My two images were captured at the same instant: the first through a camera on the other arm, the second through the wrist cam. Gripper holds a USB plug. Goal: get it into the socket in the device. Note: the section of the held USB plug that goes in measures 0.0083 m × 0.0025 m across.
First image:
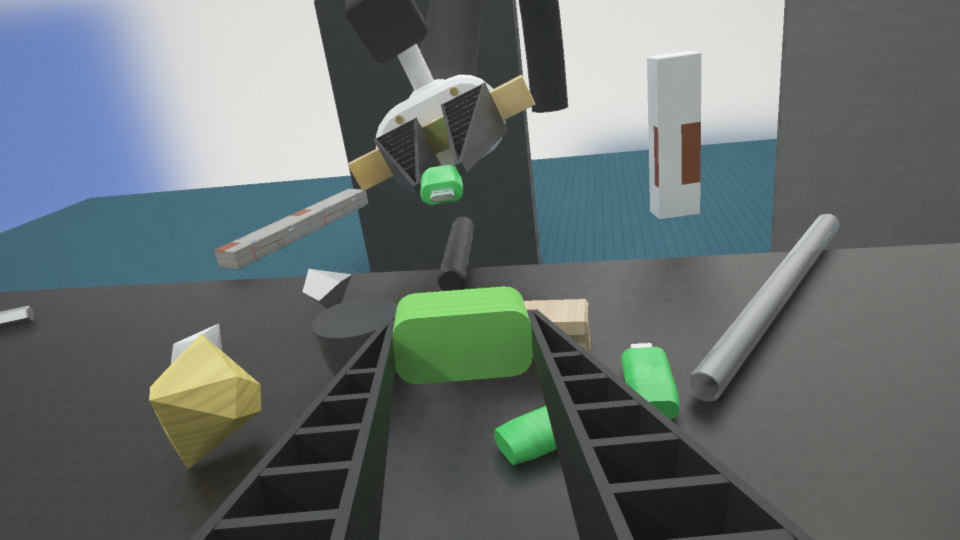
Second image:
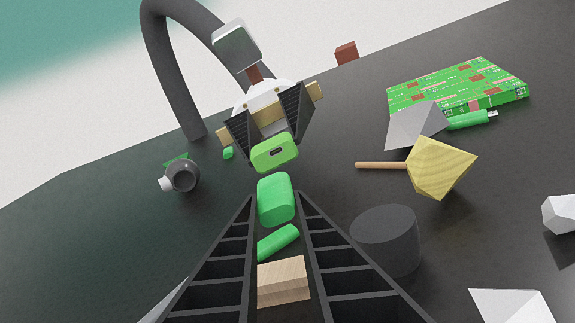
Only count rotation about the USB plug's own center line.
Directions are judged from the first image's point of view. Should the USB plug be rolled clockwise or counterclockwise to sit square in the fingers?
Counterclockwise

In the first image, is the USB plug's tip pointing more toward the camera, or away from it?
Toward
